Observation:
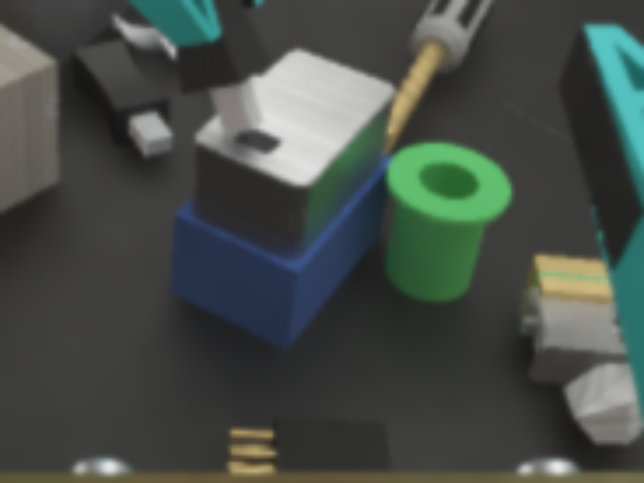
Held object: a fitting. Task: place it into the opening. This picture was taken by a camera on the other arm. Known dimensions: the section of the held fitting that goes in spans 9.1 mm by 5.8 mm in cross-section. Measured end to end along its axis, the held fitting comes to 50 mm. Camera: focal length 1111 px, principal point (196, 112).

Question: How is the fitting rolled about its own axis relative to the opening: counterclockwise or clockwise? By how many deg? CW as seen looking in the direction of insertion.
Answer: Unclear from this view: somewhere between 21° clockwise and 16° counterclockwise. A closer look or another angle would help.
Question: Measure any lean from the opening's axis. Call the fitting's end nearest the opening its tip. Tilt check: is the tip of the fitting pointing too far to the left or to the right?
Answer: right
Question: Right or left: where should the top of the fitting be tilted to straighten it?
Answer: right
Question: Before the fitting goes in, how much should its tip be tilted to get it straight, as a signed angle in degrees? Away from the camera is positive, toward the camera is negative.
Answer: +20°
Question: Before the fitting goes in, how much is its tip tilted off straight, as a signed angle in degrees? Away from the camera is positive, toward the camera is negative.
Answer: -20°
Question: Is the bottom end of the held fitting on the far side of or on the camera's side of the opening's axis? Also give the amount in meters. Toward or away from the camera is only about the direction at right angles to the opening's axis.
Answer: Far side, 0.0003 m
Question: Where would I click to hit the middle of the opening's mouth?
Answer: (257, 139)
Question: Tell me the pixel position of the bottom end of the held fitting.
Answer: (244, 127)
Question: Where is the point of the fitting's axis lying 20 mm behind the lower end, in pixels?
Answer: (217, 51)
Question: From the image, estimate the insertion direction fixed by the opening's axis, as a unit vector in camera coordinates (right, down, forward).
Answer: [-0.06, 0.82, 0.58]
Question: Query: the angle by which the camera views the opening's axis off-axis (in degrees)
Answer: 54°
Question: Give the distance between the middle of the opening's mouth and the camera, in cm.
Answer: 27.2 cm
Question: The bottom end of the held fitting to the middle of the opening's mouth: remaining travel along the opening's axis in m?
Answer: 0.0030 m
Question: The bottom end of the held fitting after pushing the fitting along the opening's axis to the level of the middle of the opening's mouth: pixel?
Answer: (243, 137)
